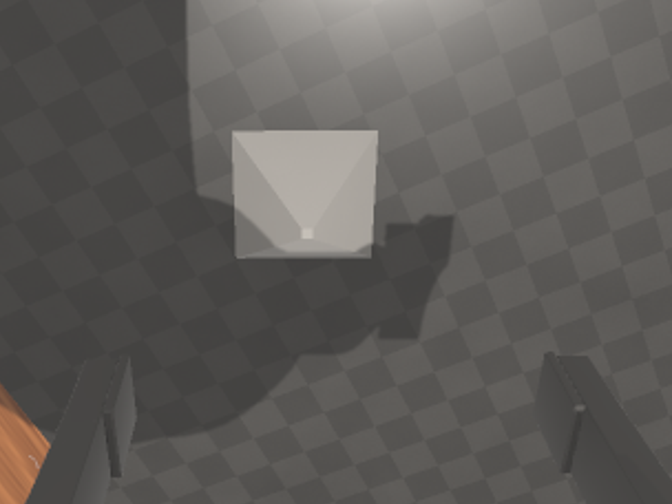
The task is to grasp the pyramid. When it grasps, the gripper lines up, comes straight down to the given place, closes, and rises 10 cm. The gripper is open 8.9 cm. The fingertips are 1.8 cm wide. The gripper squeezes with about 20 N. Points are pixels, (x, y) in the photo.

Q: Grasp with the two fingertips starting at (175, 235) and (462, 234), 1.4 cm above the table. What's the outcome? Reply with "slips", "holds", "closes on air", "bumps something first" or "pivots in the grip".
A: slips
